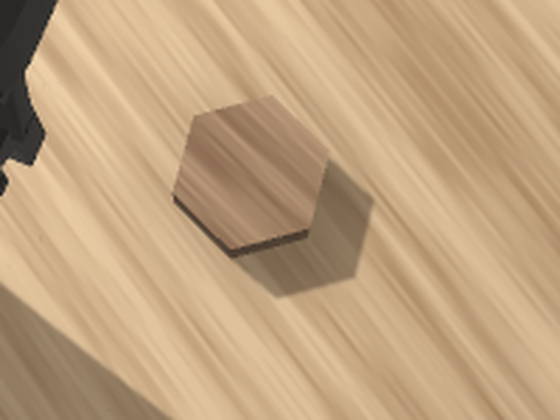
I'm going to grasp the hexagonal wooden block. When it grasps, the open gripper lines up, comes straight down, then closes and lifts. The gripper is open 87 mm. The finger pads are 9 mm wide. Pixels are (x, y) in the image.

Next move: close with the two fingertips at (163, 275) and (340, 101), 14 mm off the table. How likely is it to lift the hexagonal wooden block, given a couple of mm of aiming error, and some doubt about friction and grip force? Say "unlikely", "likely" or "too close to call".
likely
